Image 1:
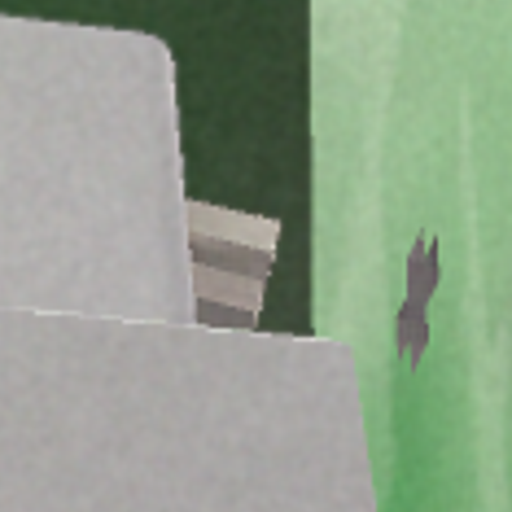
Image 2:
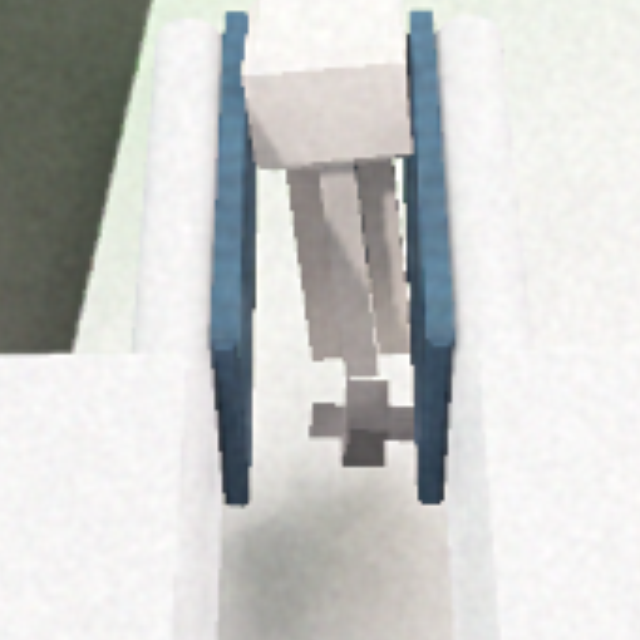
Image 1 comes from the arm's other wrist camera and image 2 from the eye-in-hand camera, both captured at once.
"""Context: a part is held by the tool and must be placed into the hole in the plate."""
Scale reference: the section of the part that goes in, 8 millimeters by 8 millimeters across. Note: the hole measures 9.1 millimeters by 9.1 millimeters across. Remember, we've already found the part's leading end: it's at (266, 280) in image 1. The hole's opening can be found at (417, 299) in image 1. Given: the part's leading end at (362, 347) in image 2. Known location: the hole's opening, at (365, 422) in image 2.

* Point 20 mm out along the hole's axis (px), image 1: (102, 252)
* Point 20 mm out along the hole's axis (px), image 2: (358, 252)
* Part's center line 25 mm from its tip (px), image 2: (328, 67)
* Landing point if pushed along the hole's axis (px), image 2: (365, 424)
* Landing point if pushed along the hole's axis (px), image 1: (417, 303)
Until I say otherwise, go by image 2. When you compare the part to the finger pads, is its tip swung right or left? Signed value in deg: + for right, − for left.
6
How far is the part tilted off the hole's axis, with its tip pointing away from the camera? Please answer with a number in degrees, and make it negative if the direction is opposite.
-12
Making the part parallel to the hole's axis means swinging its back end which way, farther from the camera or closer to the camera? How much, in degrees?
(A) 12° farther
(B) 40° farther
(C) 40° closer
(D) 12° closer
D
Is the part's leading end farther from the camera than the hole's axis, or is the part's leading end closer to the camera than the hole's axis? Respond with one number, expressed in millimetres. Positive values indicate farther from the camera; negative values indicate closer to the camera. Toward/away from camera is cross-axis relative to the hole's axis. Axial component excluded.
-0.3
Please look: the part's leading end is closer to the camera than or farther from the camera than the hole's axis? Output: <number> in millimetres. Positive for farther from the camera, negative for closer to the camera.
-0.3
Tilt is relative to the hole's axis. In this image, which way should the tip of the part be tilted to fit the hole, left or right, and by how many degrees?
Left, 4 degrees
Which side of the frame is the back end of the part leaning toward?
Left
